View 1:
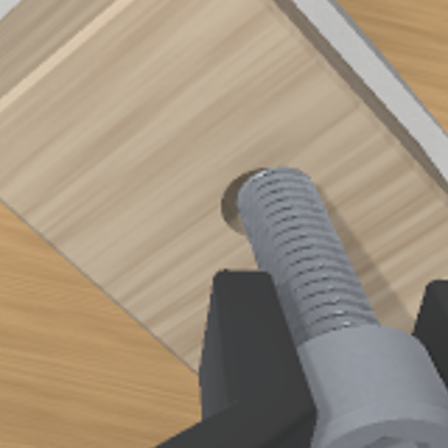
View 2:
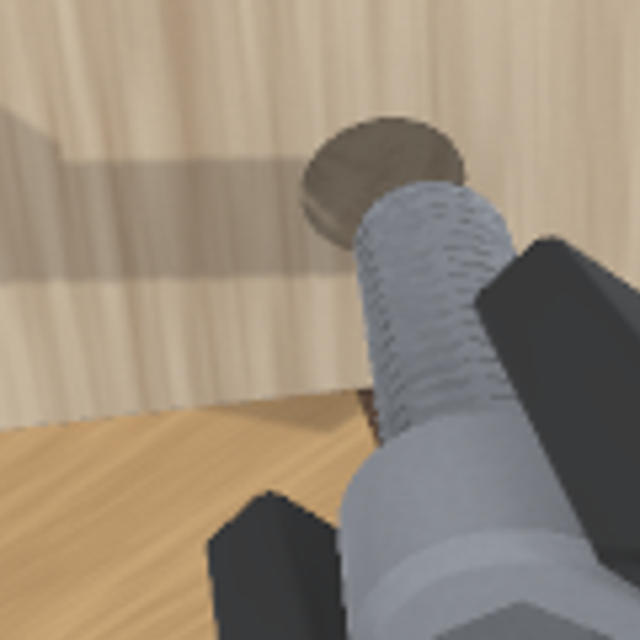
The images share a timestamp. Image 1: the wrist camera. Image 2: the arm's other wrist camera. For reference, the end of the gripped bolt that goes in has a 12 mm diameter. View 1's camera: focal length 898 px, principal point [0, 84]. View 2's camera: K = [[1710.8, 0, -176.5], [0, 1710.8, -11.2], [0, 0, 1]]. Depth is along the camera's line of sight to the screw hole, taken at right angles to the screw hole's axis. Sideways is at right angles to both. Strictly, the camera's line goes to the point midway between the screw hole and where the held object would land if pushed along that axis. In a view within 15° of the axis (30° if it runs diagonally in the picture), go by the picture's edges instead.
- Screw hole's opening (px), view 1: [263, 203]
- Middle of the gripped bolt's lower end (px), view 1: [274, 195]
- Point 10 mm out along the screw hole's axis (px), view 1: [277, 242]
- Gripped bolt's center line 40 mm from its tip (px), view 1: [371, 430]
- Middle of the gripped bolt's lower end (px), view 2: [430, 241]
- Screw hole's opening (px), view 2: [382, 187]
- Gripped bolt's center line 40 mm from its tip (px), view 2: [511, 616]
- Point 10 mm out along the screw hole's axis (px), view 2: [415, 259]
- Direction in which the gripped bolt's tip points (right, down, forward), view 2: [0.20, -0.42, 0.89]
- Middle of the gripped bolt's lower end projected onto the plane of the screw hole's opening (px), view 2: [418, 214]
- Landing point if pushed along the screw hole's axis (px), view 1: [269, 181]
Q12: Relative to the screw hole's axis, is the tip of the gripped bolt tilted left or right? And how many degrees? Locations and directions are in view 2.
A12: Right, 7.0 deg
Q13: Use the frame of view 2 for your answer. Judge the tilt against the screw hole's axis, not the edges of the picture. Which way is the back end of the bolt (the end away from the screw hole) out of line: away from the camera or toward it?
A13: Toward it
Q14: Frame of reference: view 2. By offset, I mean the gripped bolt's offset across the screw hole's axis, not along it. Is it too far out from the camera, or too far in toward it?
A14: Too far out from the camera, 3.8 mm.
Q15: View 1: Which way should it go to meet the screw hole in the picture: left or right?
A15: Left
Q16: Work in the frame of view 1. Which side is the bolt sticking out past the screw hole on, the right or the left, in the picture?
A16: right
